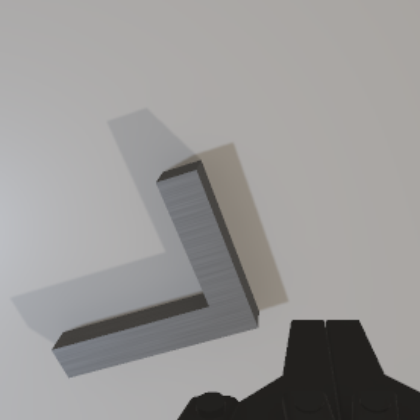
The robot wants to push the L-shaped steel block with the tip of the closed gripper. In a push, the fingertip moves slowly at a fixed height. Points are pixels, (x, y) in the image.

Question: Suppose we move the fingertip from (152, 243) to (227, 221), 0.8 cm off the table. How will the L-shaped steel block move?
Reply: It slides, and turns clockwise by about 20° (seen from above).
